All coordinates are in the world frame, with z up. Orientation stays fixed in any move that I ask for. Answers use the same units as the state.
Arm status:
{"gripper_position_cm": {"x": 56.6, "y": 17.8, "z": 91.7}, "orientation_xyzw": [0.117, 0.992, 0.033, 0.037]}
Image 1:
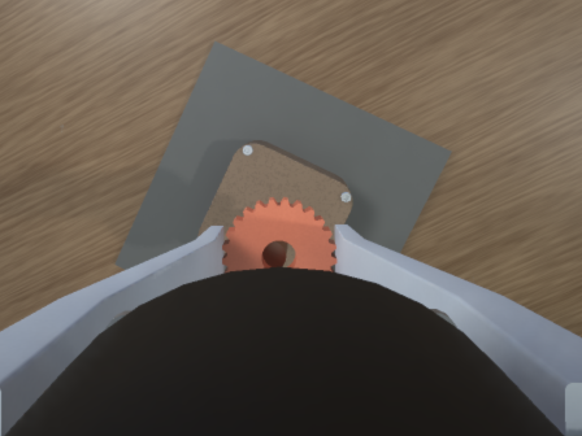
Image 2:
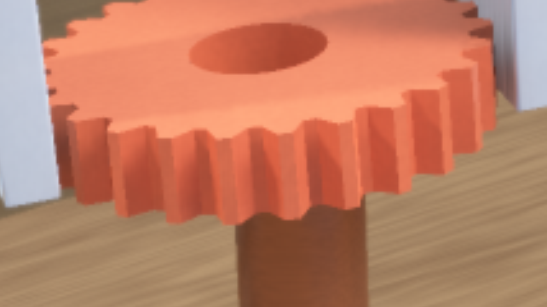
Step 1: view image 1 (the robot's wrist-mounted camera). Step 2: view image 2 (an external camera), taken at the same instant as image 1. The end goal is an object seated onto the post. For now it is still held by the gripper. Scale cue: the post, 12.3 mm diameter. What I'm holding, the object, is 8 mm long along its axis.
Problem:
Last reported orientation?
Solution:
[0.117, 0.992, 0.033, 0.037]
